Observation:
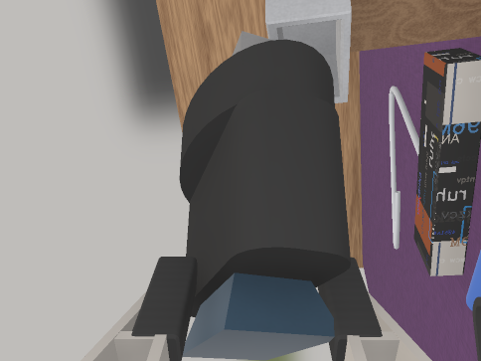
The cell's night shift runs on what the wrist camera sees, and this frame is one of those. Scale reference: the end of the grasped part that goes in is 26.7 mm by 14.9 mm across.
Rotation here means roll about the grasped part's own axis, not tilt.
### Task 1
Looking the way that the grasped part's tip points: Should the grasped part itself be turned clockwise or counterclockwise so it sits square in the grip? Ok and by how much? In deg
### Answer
20° counterclockwise
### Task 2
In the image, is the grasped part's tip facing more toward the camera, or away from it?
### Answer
Away
